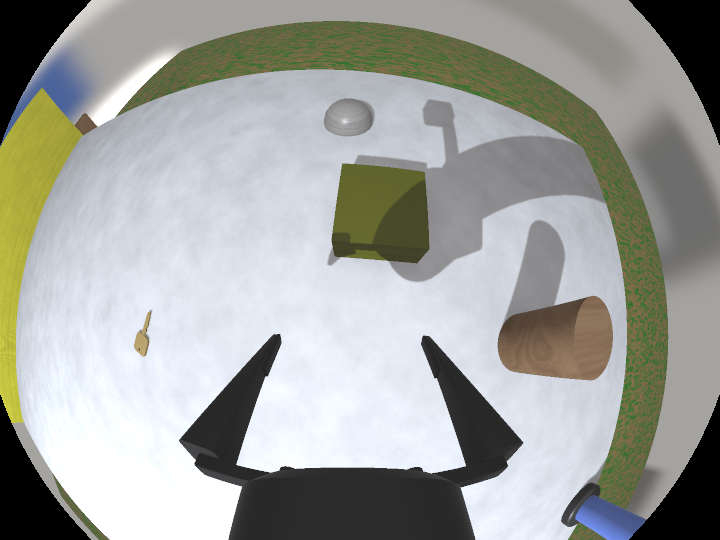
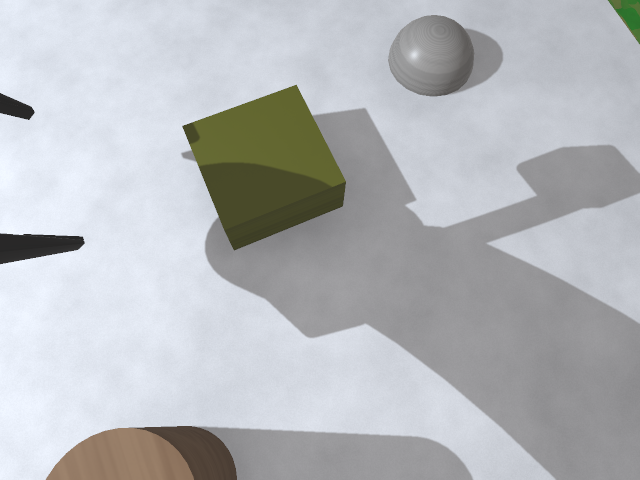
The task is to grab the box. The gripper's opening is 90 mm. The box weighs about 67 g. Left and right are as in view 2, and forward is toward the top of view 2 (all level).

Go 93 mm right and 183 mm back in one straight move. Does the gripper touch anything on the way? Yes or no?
Yes
